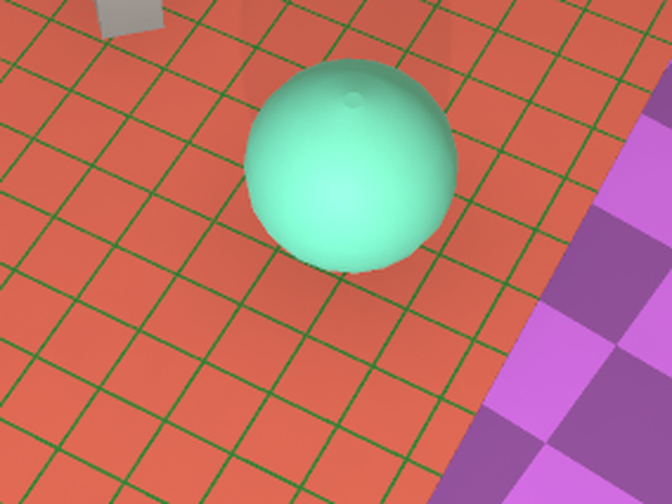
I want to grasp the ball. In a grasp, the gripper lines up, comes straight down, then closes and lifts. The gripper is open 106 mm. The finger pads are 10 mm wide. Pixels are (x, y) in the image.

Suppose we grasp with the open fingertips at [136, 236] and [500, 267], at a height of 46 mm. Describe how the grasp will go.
The fingers miss it, and close on air.
